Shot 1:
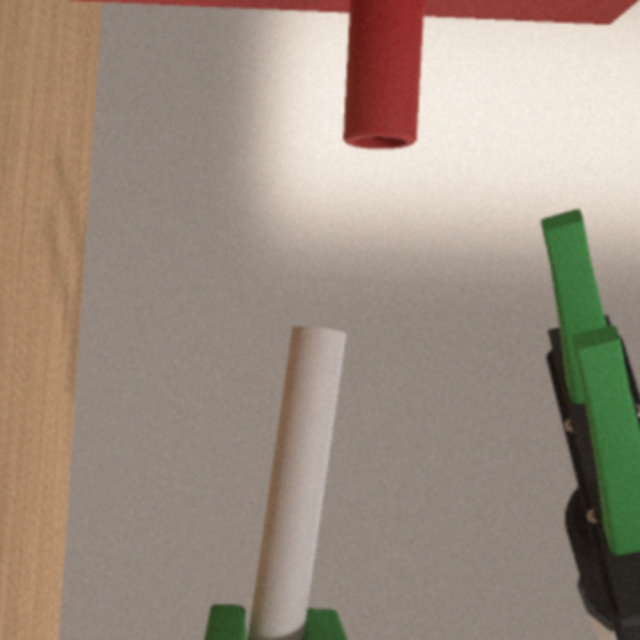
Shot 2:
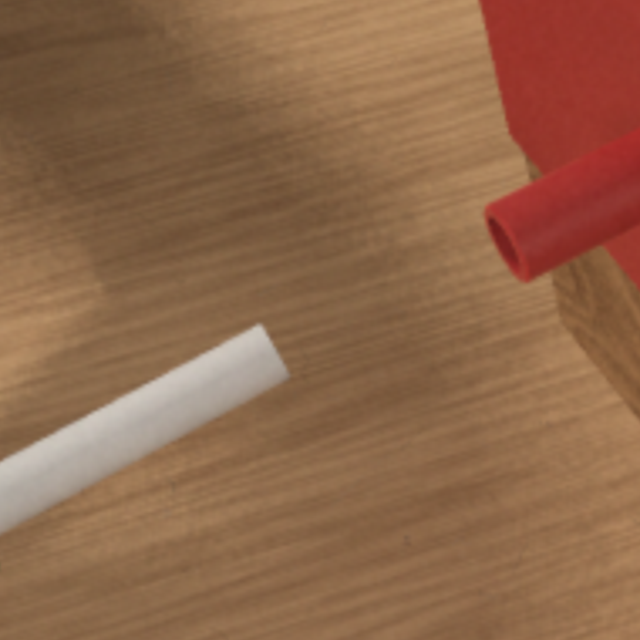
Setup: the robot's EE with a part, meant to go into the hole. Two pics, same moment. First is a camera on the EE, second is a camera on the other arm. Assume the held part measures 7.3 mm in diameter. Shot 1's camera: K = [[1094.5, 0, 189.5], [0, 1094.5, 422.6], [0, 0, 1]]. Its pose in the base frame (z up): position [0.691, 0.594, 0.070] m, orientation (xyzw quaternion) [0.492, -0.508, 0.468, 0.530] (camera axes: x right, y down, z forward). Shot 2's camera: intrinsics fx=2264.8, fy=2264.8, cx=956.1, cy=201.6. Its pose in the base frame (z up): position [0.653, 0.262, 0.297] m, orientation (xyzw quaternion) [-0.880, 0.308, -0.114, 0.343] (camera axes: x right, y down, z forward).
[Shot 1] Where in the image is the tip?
(319, 330)

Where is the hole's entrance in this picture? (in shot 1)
(379, 142)

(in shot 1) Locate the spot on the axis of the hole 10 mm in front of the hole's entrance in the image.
(375, 213)

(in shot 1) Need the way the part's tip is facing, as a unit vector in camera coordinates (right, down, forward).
[0.14, -0.99, 0.01]

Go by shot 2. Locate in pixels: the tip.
(275, 350)

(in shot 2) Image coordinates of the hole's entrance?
(504, 245)

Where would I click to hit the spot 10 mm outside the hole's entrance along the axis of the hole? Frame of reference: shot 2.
(428, 283)

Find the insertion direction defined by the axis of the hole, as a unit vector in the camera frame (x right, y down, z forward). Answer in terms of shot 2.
[0.81, -0.44, 0.39]

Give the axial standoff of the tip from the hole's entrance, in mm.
27.4

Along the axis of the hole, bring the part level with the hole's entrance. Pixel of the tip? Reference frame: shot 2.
(481, 246)

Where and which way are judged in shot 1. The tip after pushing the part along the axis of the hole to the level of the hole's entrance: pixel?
(329, 125)

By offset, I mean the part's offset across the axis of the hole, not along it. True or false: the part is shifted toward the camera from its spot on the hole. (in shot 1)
True

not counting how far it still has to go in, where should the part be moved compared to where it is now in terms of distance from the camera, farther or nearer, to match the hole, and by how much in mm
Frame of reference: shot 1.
farther, 9.7 mm

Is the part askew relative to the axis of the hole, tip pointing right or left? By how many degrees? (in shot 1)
5° right

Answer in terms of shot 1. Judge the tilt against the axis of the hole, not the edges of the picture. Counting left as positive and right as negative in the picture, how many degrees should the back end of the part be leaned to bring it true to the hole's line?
-5°

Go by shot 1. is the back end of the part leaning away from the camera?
no

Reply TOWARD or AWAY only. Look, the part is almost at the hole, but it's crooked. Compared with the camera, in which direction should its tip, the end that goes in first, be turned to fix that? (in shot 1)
TOWARD
